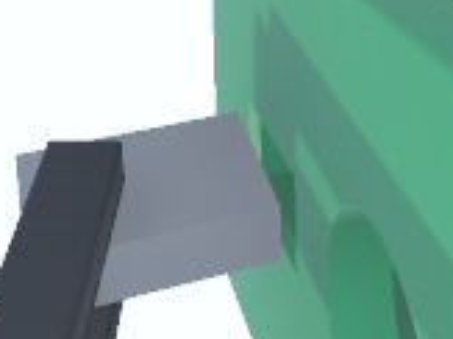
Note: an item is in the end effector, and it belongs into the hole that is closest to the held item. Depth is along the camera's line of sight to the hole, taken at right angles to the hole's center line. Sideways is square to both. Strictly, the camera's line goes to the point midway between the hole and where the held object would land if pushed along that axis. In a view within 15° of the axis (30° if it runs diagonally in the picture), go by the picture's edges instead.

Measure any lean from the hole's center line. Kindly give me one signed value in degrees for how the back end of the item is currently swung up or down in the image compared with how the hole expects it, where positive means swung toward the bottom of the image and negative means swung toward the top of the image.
+3°
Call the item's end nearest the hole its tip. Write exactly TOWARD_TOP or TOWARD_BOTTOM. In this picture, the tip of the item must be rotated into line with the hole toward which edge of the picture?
TOWARD_BOTTOM
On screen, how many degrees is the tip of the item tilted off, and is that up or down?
3°, up
